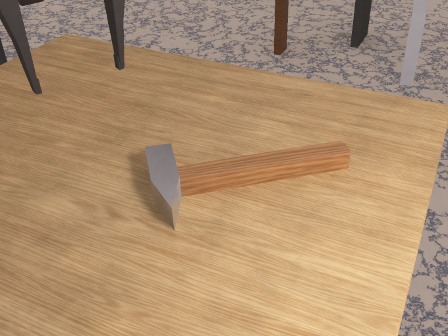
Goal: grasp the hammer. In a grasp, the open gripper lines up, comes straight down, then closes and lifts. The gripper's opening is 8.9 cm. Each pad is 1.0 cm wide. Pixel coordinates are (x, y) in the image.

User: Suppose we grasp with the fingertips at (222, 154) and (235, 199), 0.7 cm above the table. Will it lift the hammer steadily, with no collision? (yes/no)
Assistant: no
